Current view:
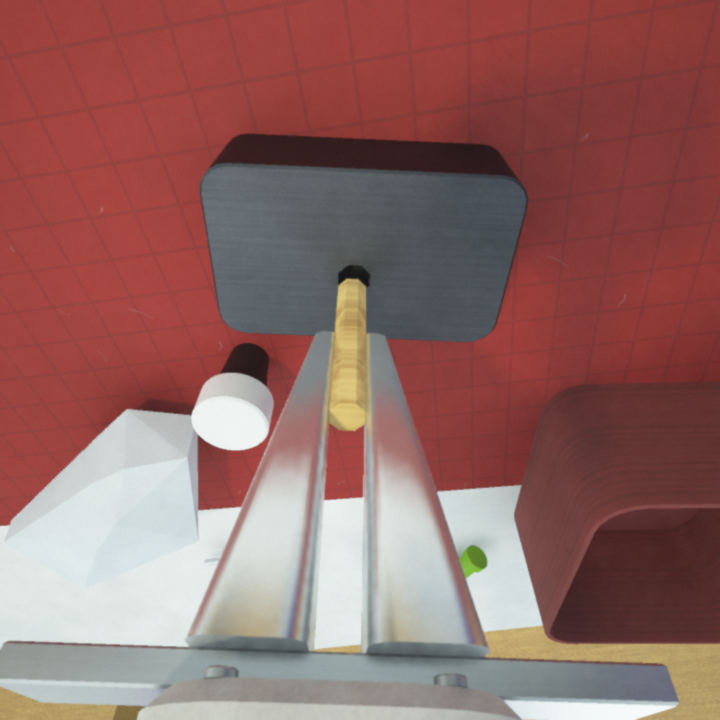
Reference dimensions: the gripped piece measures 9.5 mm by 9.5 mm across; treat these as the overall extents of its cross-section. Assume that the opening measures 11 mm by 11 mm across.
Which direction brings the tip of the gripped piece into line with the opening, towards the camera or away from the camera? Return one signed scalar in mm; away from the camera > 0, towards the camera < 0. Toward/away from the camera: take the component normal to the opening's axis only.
-2.4
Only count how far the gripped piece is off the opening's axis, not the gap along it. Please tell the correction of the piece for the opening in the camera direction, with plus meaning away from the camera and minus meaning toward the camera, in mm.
-2.4 mm
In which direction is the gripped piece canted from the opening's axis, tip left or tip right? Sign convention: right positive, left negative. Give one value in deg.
0
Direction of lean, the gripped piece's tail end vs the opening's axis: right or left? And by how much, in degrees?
0 deg
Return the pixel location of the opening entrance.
(354,279)
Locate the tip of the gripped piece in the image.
(352,290)
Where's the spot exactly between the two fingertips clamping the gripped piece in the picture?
(350,336)
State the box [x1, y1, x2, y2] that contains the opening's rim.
[338, 265, 369, 293]
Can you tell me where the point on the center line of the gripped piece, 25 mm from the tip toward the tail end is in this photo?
(350,332)
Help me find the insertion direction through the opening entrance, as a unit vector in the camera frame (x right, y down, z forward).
[0.02, -0.62, 0.78]
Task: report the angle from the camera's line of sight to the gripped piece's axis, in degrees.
31
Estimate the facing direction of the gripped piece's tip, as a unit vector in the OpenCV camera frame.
[0.02, -0.62, 0.79]
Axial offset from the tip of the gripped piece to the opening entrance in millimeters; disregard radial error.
3.6 mm
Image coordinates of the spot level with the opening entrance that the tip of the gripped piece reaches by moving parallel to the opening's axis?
(352,285)
